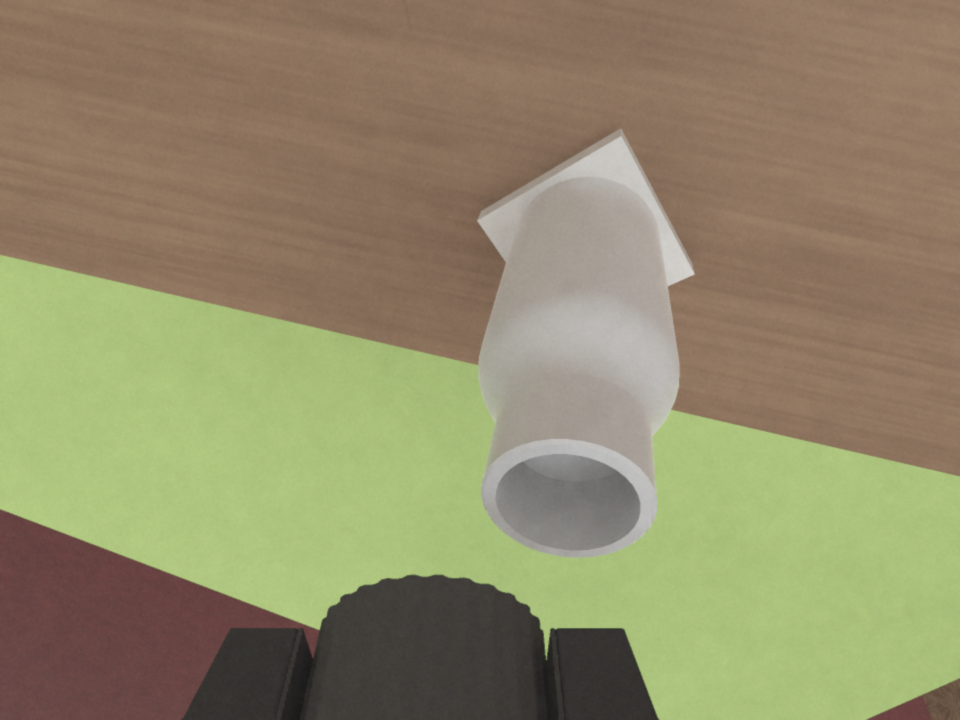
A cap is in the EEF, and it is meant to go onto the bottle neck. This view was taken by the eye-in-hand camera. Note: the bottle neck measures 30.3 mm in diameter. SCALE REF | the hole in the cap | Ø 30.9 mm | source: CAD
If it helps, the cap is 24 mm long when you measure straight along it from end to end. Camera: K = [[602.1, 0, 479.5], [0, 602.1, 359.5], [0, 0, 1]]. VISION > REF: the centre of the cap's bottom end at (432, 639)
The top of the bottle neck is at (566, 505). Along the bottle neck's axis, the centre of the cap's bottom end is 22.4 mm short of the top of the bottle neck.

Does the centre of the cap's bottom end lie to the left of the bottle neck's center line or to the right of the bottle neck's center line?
left
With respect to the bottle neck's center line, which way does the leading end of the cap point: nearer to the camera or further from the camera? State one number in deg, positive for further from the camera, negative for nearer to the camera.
1
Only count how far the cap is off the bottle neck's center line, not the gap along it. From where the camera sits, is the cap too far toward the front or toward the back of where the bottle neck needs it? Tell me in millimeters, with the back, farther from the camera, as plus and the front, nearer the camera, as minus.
+10.7 mm
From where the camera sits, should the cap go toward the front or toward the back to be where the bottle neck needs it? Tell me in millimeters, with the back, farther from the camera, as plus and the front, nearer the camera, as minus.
-10.7 mm
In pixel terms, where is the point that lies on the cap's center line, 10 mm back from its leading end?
(428, 707)
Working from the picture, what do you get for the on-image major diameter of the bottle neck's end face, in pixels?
170 px
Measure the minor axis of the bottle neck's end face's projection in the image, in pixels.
111 px
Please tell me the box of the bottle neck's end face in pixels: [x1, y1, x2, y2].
[483, 444, 653, 557]
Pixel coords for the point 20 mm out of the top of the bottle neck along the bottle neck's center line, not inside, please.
(558, 612)
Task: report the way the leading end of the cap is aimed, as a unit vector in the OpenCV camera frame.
[0.00, -0.60, 0.80]
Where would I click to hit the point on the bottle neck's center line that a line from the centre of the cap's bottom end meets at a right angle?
(557, 627)
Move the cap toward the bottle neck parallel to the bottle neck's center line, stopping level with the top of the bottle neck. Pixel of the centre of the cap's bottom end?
(460, 524)
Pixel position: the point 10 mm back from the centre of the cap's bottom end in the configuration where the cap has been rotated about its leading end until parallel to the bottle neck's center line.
(416, 706)
